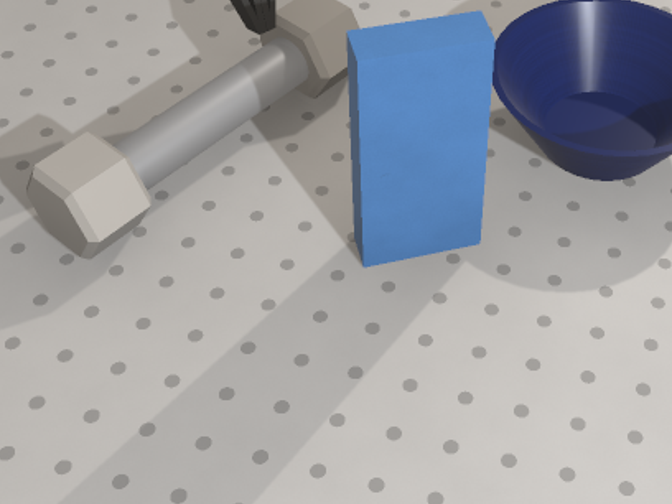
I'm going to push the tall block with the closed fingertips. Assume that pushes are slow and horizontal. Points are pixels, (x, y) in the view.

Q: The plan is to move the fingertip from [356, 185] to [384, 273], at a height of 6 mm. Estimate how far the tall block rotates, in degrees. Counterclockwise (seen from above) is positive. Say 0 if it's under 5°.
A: 51
